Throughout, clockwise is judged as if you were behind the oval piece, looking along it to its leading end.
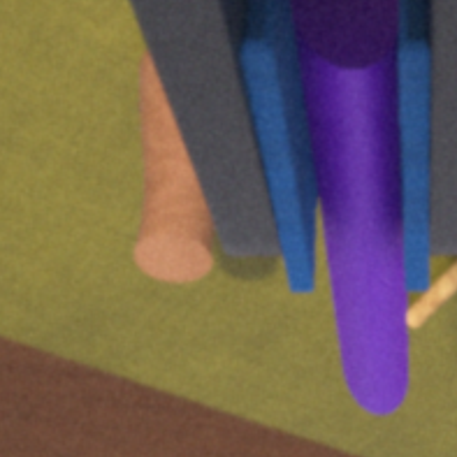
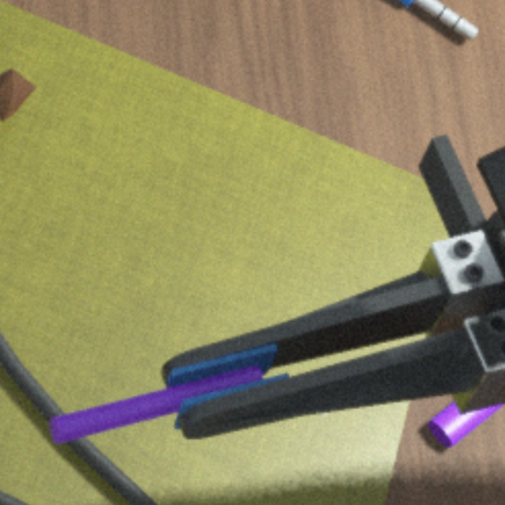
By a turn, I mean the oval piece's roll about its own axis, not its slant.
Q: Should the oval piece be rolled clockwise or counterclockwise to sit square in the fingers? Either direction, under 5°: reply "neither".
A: Clockwise
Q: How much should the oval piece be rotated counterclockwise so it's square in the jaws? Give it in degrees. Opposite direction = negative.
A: -11
